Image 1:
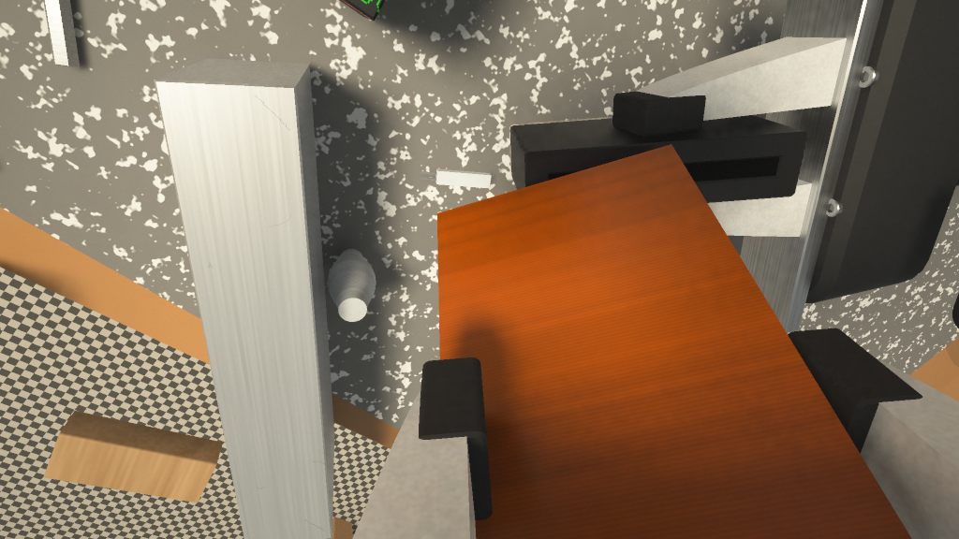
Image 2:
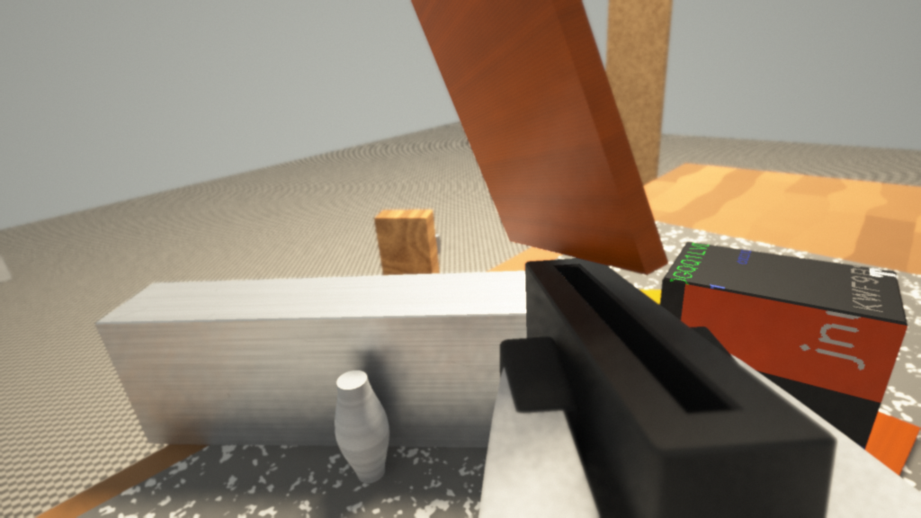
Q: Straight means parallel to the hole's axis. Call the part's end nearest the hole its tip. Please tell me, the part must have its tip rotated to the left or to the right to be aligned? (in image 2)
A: To the left.
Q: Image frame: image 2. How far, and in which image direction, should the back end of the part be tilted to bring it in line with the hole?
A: 19° to the right
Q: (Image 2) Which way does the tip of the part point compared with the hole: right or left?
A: Right
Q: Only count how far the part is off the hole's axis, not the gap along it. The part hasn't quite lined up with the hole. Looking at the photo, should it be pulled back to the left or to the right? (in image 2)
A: It should be pulled back to the right.
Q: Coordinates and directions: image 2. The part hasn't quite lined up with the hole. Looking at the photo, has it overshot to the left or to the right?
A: It has overshot to the left.
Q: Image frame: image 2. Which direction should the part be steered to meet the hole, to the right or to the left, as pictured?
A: It should be steered to the right.
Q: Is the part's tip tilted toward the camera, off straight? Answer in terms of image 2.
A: No.
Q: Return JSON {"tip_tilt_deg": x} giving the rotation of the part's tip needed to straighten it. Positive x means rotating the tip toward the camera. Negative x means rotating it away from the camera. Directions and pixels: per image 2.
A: {"tip_tilt_deg": 6}
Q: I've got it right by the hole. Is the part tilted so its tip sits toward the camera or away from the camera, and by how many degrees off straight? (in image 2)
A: Tip away from the camera, 6°
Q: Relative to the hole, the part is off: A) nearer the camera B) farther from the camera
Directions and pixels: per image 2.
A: B
